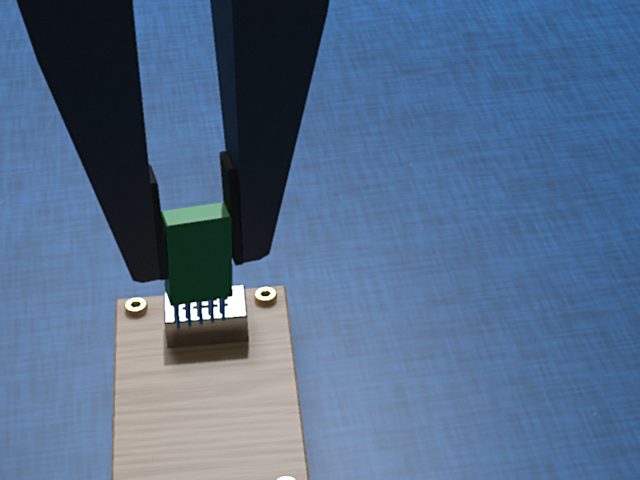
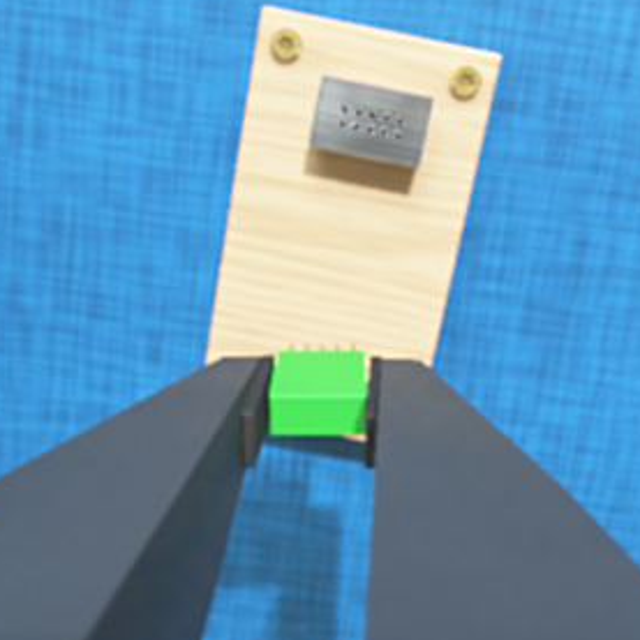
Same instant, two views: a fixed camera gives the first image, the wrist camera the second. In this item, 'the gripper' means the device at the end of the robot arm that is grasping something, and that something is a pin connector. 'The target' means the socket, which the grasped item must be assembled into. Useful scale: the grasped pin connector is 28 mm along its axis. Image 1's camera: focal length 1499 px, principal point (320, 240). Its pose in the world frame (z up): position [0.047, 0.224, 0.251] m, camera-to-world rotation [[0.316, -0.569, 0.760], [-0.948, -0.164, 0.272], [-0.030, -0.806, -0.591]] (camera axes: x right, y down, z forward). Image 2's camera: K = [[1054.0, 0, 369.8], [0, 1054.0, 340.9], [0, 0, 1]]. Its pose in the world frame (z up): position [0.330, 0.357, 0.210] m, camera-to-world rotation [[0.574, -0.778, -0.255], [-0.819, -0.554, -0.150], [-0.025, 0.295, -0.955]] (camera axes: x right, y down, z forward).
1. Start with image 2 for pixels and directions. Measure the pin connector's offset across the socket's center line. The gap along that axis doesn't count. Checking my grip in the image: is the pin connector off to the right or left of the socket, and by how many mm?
Left, 7.6 mm
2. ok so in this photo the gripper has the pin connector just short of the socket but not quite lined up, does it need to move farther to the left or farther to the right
farther to the right
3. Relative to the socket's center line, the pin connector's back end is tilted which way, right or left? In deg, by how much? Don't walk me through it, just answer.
right, 3 degrees
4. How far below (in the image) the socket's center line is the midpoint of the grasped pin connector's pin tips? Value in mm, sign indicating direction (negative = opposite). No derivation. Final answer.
35.6
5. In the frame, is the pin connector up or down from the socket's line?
It's down from the line in the frame.
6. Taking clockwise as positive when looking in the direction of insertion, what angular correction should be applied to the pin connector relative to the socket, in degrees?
11°
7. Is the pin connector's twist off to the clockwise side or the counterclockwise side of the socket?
counterclockwise
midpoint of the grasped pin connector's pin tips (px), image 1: (199, 319)
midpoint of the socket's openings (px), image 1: (205, 303)
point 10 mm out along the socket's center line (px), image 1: (201, 271)
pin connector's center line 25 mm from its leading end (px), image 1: (196, 226)
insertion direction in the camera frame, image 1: [0.03, 0.81, 0.59]
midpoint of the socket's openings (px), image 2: (371, 122)
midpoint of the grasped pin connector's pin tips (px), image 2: (322, 354)
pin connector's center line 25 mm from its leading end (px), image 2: (319, 407)
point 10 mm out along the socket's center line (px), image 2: (369, 128)
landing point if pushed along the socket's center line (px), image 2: (331, 314)
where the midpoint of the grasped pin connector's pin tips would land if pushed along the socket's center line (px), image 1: (208, 402)
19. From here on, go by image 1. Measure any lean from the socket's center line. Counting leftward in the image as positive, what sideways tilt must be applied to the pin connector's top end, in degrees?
3°
